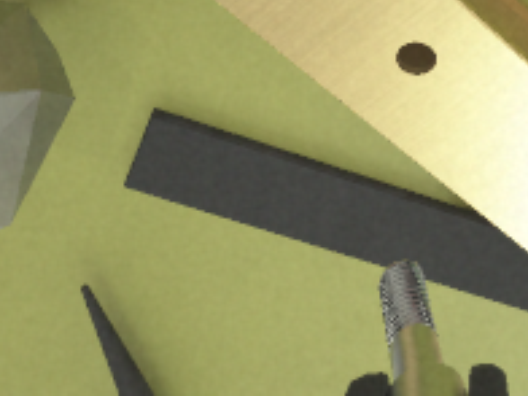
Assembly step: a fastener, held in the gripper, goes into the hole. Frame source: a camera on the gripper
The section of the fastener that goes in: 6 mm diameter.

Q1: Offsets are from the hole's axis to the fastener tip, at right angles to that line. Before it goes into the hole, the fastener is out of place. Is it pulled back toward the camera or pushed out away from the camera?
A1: Pulled back

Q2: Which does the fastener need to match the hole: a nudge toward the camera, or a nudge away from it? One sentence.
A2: It needs a nudge away from the camera.

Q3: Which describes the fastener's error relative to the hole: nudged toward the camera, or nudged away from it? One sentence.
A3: It's nudged toward the camera.

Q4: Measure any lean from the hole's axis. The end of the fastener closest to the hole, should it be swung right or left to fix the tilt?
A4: It should be swung right.

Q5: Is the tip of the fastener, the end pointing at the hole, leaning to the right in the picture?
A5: No

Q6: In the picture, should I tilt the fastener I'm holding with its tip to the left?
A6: No

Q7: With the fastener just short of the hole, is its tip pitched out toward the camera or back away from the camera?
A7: Back away from the camera

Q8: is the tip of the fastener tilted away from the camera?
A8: yes

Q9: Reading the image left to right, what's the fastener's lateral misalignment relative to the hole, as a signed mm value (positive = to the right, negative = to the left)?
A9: +3 mm

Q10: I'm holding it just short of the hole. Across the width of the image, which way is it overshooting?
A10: To the right.
